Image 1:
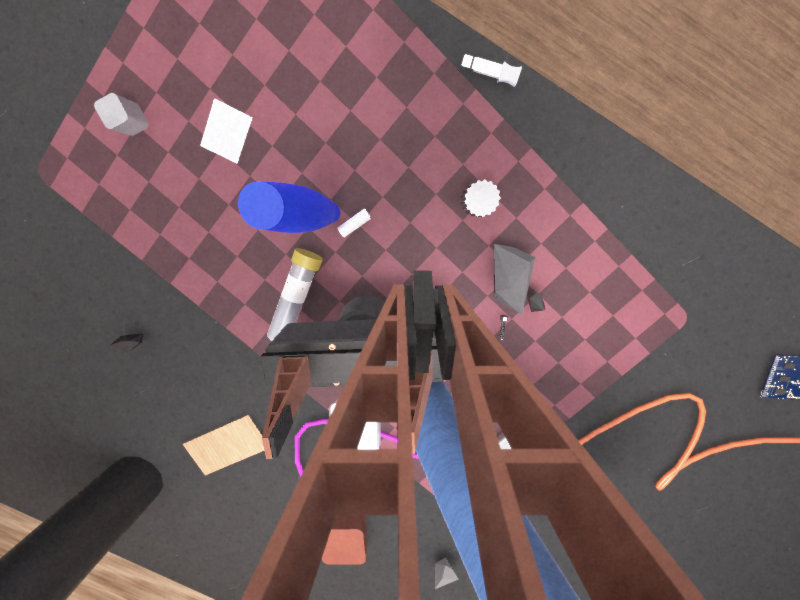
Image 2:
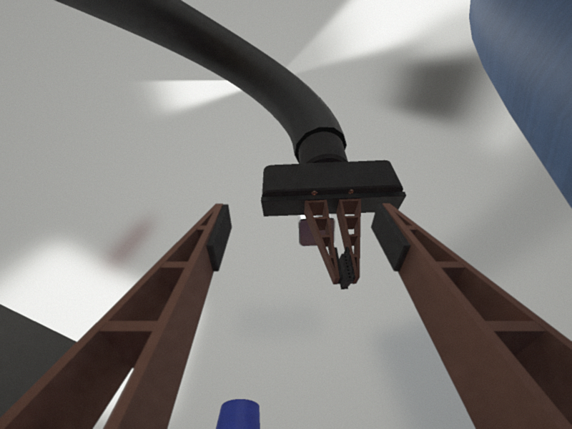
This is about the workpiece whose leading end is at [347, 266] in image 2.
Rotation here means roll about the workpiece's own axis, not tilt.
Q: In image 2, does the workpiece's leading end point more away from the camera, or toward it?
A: toward
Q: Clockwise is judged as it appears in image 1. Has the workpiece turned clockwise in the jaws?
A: yes
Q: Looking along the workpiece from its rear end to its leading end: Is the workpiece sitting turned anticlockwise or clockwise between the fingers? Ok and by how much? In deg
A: clockwise, 2°
